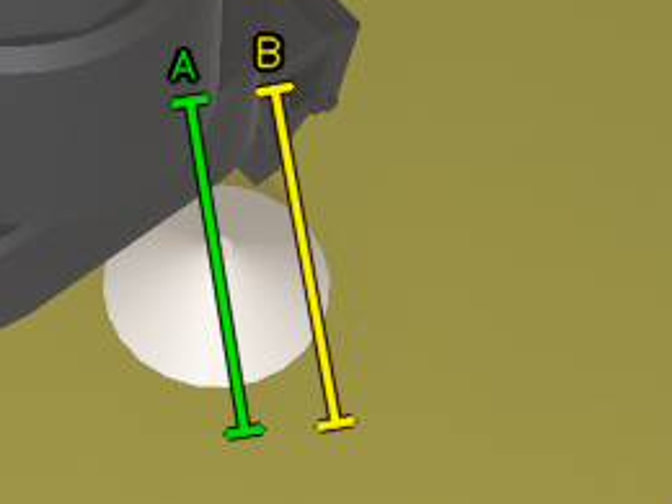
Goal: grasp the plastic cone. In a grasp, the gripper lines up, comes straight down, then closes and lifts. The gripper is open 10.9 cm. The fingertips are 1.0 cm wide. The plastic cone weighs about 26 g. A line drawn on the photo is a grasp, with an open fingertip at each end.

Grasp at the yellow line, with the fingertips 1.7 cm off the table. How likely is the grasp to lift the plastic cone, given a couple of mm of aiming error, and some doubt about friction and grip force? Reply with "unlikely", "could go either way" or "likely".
unlikely
